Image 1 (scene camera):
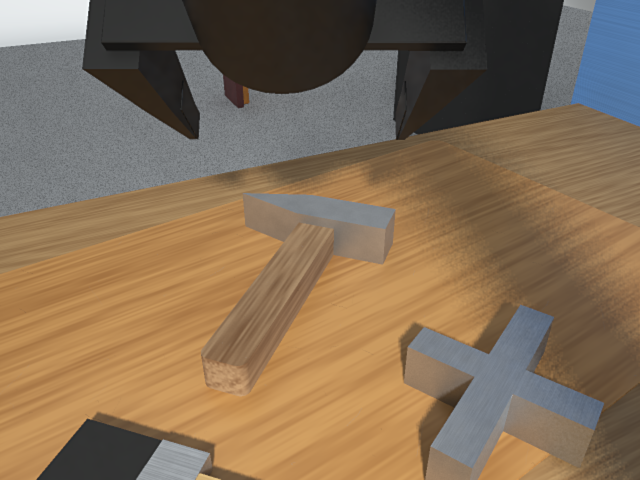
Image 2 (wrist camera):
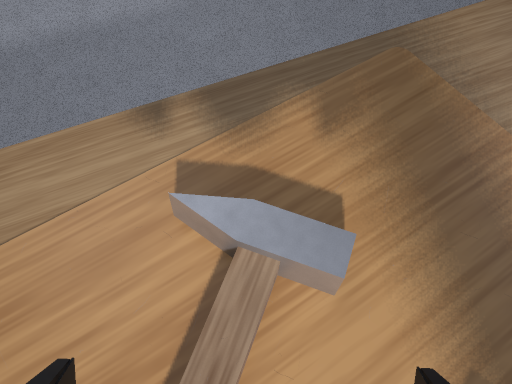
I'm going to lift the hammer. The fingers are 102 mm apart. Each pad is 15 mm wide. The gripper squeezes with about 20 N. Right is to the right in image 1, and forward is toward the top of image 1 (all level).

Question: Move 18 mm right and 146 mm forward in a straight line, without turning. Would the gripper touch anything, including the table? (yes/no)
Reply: no
